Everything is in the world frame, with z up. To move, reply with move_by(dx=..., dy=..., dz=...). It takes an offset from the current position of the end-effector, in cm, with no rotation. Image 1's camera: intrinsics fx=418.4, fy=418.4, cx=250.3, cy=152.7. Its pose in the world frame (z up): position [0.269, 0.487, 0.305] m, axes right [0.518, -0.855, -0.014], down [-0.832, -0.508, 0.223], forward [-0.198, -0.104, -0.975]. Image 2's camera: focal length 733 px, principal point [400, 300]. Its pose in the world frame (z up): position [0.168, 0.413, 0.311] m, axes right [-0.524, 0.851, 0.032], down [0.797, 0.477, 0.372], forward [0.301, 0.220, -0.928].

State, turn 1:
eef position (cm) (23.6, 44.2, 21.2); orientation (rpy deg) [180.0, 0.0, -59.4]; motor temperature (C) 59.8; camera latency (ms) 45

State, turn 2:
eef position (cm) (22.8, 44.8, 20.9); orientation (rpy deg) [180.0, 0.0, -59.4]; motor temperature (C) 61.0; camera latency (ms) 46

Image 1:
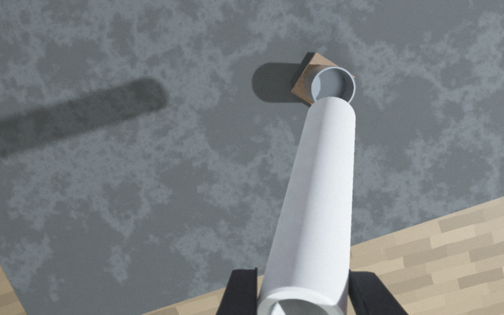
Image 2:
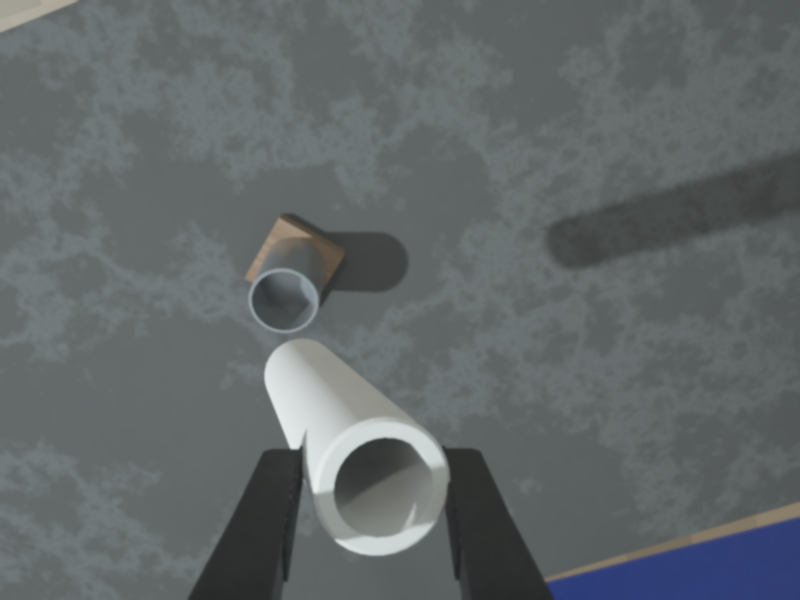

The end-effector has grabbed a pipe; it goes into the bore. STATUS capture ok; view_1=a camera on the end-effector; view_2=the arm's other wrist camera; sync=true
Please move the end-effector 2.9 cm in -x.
move_by(dx=-2.9, dy=0.0, dz=0.0)

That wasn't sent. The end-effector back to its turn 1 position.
move_by(dx=0.8, dy=-0.6, dz=0.3)
